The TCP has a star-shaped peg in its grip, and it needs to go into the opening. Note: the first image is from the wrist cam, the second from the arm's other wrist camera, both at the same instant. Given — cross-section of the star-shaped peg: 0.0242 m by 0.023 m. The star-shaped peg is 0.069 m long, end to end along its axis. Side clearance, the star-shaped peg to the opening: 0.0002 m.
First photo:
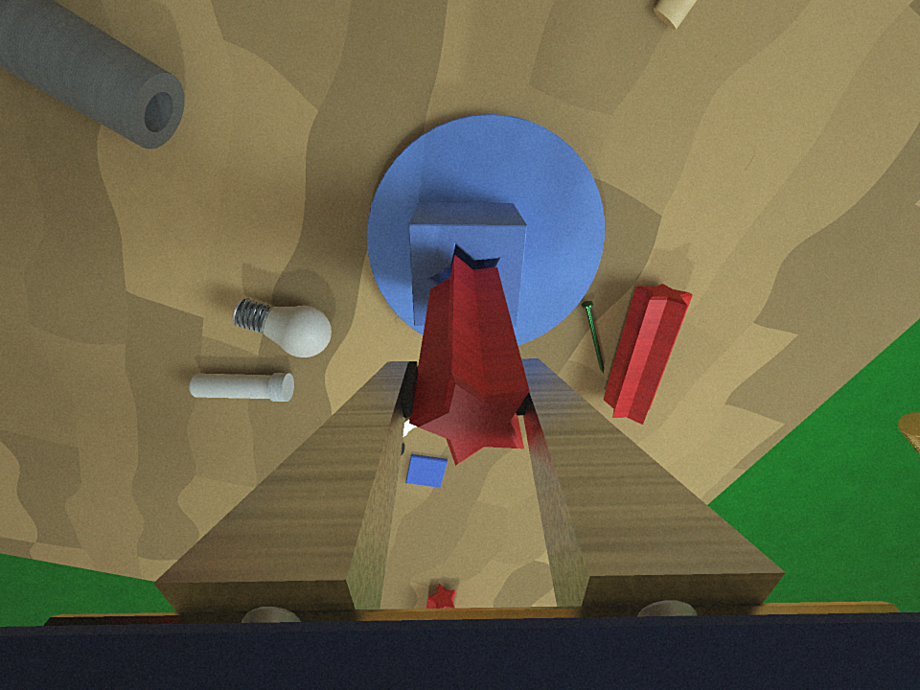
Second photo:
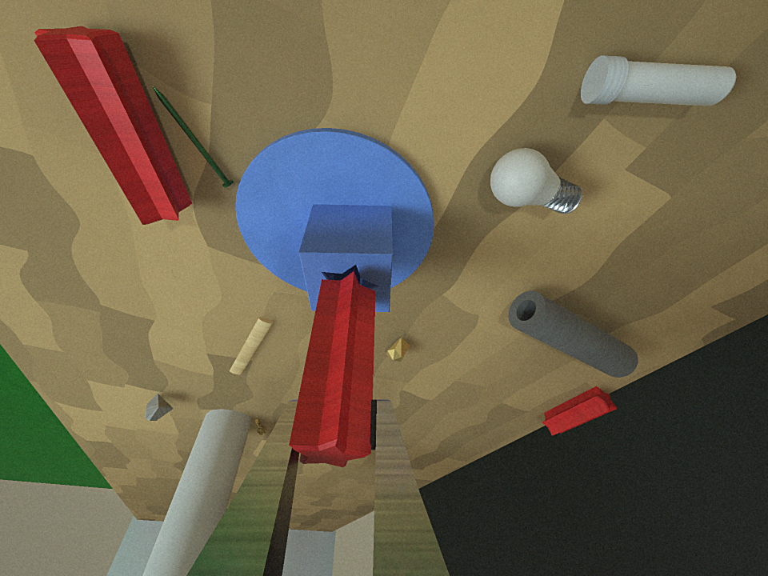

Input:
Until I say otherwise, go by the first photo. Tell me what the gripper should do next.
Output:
Shift the star-shaped peg 1 mm toward the camera. Then guide it straight in.
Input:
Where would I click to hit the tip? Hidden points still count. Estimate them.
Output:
[466, 287]
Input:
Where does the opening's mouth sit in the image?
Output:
[466, 279]
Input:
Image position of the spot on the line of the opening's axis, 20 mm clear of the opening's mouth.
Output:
[468, 303]
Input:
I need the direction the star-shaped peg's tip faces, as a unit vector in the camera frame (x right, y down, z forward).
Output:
[0.00, -0.51, 0.86]
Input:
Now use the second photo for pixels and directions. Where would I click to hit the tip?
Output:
[347, 289]
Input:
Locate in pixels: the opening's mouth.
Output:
[348, 285]
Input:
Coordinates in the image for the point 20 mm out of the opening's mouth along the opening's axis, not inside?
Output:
[344, 319]
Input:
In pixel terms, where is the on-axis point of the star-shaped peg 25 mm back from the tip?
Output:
[342, 335]
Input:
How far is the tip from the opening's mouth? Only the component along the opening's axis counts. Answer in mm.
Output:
4 mm
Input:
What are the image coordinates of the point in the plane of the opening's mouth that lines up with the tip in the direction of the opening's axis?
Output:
[348, 283]
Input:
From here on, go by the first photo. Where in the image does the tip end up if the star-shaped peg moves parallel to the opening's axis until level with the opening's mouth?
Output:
[466, 283]
